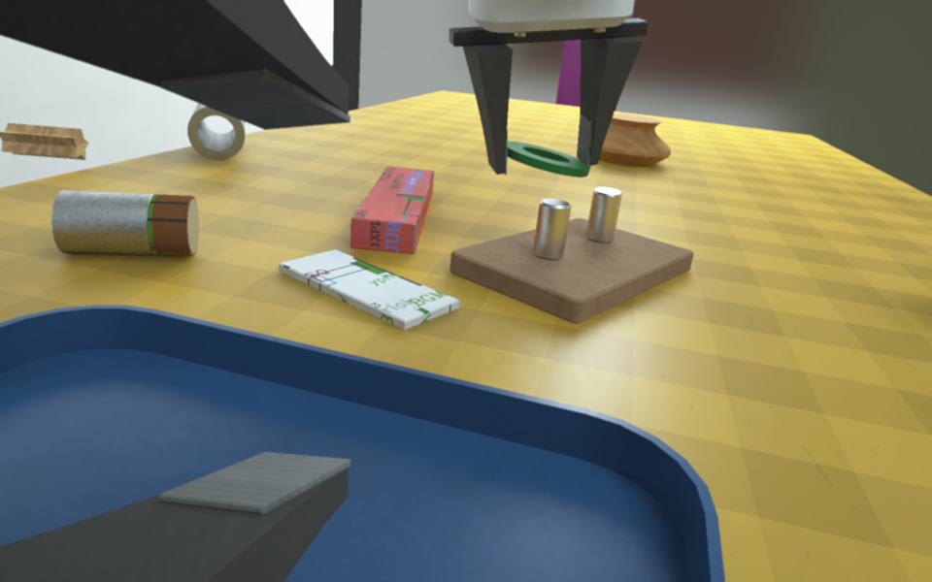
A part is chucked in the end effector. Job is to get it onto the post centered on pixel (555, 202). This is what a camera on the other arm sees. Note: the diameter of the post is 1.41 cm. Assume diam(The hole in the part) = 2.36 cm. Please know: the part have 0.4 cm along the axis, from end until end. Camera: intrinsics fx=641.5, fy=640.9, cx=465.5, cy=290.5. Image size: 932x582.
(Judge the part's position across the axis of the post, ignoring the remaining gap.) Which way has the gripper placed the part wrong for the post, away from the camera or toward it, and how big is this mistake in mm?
Away from the camera, 26.9 mm.
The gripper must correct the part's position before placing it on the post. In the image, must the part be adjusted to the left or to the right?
To the right
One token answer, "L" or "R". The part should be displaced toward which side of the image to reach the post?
R
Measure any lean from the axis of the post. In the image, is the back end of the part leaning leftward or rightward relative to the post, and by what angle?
Rightward, 9°
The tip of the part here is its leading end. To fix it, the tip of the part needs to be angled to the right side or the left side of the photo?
It needs to be angled to the right side.
